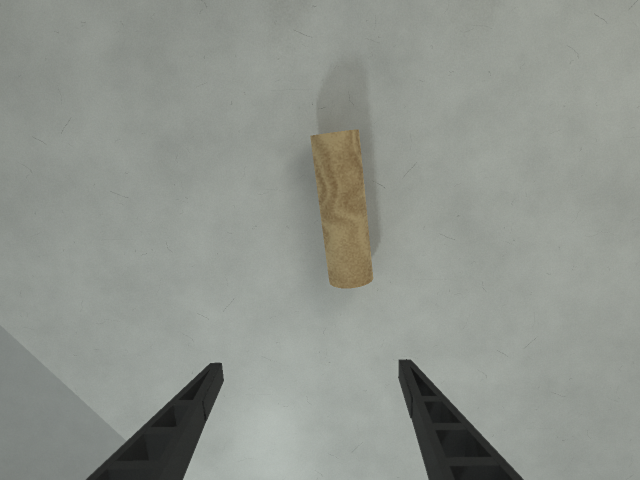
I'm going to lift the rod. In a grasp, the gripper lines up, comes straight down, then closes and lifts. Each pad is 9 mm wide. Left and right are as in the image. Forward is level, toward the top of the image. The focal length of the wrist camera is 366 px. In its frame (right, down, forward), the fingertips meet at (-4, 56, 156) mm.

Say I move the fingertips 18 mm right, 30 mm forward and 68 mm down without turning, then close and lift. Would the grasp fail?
Yes.

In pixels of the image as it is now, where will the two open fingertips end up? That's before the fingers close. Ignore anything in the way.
(281, 256) and (410, 253)

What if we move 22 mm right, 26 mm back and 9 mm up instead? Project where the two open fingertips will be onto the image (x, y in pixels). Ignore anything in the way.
(274, 438) and (452, 436)

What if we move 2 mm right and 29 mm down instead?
(243, 337) and (391, 334)

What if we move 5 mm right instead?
(234, 371) and (410, 368)

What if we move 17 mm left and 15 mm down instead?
(196, 351) and (355, 348)

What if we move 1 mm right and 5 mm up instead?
(221, 378) and (401, 375)

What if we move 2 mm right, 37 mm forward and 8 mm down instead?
(227, 285) and (405, 281)

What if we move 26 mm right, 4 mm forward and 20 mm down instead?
(288, 339) and (447, 336)

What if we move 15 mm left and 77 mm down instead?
(232, 297) and (350, 294)
